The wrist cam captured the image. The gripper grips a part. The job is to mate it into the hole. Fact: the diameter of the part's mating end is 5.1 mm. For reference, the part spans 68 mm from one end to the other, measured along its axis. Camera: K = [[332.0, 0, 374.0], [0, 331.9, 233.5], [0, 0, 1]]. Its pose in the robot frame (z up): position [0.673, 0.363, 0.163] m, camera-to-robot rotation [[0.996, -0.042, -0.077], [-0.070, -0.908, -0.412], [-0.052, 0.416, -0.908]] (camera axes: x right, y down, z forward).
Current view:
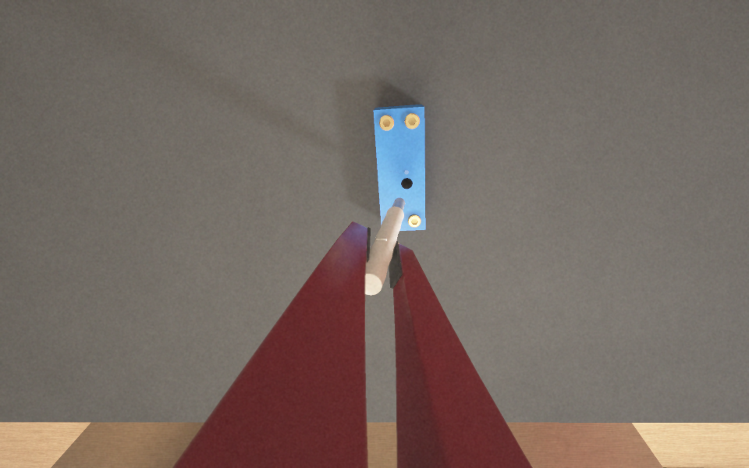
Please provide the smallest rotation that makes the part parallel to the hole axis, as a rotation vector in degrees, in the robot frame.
[1, 8, 0]
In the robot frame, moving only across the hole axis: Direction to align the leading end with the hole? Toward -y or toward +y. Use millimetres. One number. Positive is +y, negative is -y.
5.5
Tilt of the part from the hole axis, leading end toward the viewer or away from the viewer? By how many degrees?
away, 1°
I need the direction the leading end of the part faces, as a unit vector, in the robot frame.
[0.13, -0.01, -0.99]
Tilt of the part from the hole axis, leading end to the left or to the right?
right
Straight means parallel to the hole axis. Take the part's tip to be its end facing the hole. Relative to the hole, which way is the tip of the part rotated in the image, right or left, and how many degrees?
Right, 8 degrees
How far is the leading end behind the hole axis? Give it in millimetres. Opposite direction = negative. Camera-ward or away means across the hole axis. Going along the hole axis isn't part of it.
5.3
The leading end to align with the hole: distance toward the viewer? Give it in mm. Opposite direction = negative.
5.3
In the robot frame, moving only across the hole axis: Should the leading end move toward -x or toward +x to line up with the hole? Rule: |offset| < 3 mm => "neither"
+x
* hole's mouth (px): (406, 183)
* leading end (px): (399, 202)
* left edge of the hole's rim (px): (401, 184)
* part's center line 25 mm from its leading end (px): (391, 223)
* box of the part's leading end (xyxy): [394, 197, 405, 208]
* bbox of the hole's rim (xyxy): [401, 177, 412, 189]
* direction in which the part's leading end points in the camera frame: [0.19, -0.41, 0.89]
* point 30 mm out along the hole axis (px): (409, 204)
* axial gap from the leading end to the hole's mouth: 11.3 mm
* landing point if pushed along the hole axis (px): (399, 195)
